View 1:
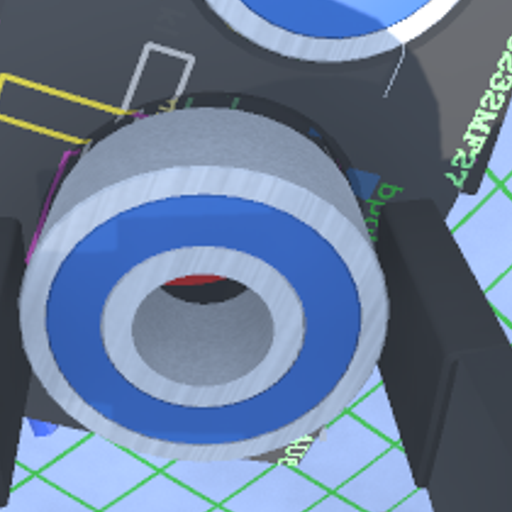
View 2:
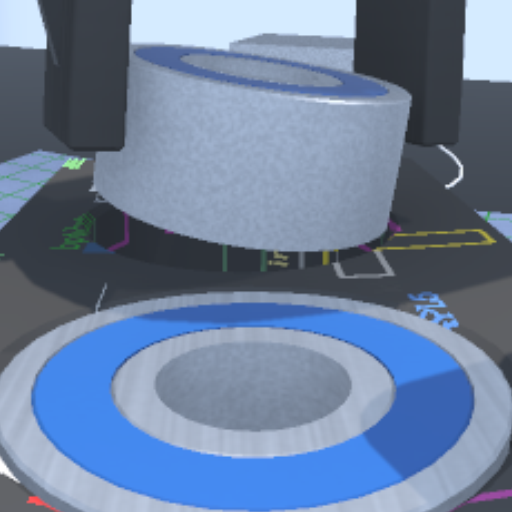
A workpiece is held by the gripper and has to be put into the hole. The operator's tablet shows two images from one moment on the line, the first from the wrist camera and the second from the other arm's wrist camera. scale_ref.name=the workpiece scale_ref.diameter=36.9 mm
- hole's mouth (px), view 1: (203,240)
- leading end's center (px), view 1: (205,254)
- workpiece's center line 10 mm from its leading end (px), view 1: (203,300)
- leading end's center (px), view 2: (241,196)
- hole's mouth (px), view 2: (240,219)
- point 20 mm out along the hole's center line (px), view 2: (240,60)
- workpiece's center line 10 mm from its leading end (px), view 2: (253,118)
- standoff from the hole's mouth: 3.0 mm
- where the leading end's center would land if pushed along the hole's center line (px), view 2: (241,218)
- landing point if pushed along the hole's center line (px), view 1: (202,241)
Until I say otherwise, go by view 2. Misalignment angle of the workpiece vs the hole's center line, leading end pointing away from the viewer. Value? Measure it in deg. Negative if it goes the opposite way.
2
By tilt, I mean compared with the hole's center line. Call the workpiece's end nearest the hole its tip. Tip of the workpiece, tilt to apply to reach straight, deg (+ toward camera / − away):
2°
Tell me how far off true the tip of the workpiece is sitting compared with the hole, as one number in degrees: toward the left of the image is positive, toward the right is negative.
9°
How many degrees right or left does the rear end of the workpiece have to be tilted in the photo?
9° left.
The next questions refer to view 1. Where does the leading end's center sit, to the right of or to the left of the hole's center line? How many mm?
0.2 mm left
